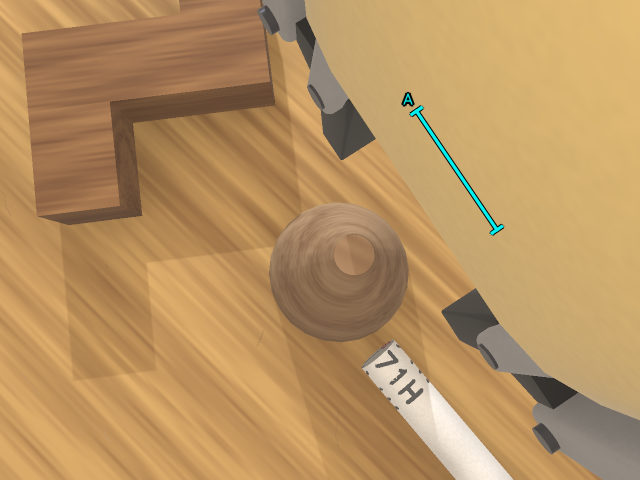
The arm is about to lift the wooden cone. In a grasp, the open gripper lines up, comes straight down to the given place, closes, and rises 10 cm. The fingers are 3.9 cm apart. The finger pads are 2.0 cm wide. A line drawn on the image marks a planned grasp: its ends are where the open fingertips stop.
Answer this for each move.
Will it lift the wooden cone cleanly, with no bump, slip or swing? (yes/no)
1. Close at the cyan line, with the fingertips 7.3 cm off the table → no
